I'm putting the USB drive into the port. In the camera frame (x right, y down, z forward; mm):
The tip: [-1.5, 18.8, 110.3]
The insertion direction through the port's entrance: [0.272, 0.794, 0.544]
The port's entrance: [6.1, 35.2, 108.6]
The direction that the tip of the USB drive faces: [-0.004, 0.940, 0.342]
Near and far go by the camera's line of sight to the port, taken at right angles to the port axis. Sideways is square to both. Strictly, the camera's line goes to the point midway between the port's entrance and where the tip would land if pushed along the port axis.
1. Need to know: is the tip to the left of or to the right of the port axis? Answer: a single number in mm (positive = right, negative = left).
-1
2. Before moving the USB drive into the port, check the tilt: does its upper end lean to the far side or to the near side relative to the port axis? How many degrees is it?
10° to the far side
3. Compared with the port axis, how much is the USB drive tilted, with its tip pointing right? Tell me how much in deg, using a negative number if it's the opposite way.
-19
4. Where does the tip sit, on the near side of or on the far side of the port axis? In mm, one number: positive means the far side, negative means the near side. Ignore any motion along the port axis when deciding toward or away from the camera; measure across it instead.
11
